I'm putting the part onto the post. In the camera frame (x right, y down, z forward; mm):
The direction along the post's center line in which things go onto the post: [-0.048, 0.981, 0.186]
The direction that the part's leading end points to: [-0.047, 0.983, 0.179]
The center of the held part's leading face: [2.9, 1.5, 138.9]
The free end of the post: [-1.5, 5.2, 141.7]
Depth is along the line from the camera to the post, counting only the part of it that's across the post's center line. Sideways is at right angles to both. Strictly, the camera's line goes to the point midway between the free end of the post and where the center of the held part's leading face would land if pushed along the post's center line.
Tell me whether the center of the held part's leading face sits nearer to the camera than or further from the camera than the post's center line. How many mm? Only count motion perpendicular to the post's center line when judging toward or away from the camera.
nearer, 2.0 mm
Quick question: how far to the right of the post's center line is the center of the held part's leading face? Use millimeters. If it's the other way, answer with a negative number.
4.2
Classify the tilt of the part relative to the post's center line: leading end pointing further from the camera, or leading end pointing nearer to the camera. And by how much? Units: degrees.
0°
